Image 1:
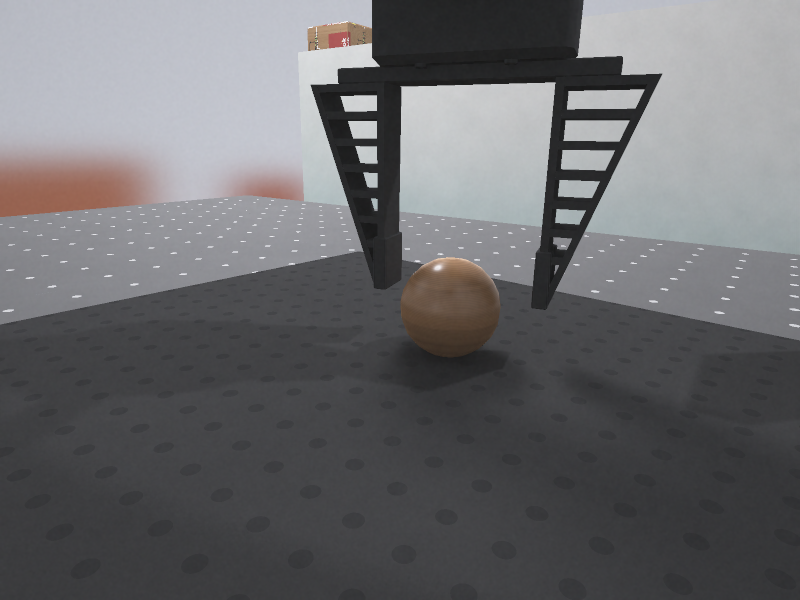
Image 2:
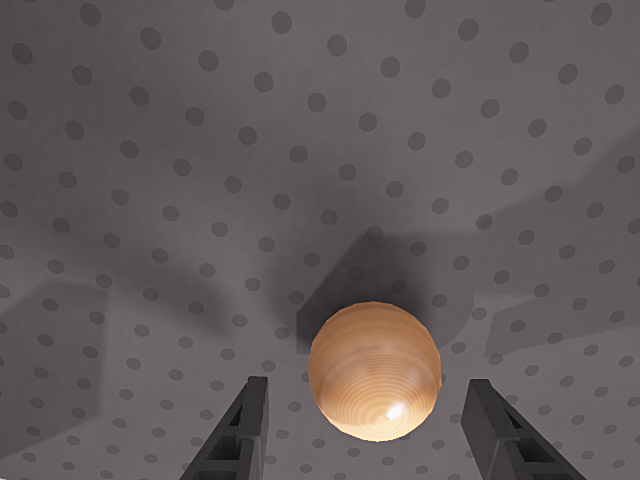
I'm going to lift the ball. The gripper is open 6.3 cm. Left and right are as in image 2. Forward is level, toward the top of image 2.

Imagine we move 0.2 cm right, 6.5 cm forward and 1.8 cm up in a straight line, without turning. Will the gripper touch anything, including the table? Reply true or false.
false
